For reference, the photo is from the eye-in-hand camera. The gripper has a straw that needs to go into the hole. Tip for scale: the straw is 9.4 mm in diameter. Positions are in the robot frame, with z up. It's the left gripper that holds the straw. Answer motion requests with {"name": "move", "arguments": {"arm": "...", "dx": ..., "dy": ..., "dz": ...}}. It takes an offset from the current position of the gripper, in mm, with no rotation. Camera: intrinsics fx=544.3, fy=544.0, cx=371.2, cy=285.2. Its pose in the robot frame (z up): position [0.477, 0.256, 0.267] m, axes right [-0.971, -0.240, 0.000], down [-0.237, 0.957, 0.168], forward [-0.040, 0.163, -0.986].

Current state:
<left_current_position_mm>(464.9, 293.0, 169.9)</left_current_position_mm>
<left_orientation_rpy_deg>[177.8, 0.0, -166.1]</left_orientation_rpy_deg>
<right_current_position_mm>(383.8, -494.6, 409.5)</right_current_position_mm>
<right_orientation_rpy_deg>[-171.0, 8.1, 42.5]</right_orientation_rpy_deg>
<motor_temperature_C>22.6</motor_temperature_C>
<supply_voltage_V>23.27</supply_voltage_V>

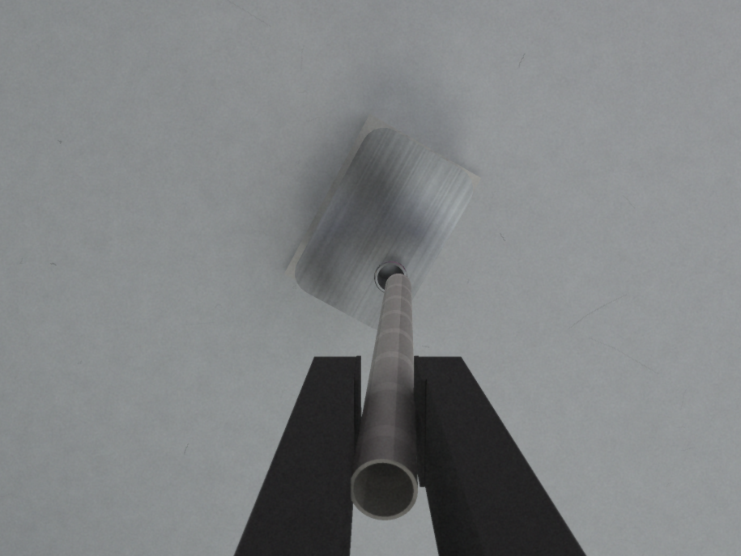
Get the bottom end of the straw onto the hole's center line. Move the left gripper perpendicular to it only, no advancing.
{"name": "move", "arguments": {"arm": "left", "dx": 1.3, "dy": 1.7, "dz": 0.0}}
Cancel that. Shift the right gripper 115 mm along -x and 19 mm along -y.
{"name": "move", "arguments": {"arm": "right", "dx": -115.0, "dy": -19.0, "dz": 0.0}}
